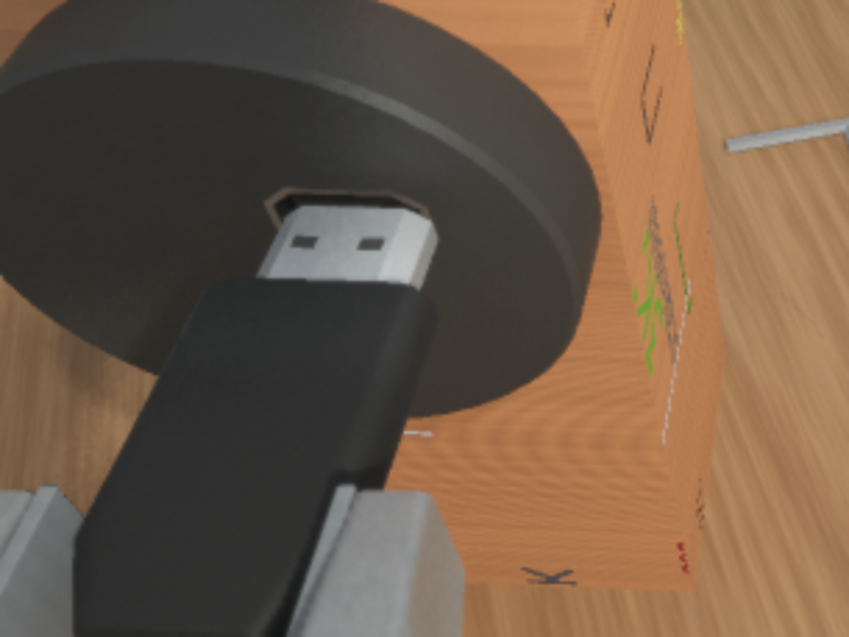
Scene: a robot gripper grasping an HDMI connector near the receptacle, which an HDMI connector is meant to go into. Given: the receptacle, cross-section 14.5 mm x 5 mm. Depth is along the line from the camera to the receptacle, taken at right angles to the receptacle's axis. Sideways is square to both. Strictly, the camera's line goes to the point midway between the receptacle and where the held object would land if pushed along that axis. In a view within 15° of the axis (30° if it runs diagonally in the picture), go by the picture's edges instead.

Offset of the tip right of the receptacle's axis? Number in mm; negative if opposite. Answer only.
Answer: 1.5

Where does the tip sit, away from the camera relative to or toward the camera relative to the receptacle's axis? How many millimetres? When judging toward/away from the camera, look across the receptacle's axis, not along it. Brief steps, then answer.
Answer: Tip at (360, 220), receptacle at (347, 210)
Gap along the axis ≈ 2.3 mm
Pushed straight in, it lands at (369, 200)
Its miss has a component of 16.3 px toward the camera
Scale that way ≈ 6.03 px/mm
Offset = 16.3 / 6.03 = 2.7 mm
Final answer: Toward, 2.7 mm

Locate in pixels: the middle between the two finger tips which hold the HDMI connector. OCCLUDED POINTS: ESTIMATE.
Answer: (227, 525)

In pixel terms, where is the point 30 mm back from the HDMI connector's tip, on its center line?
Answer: (223, 541)
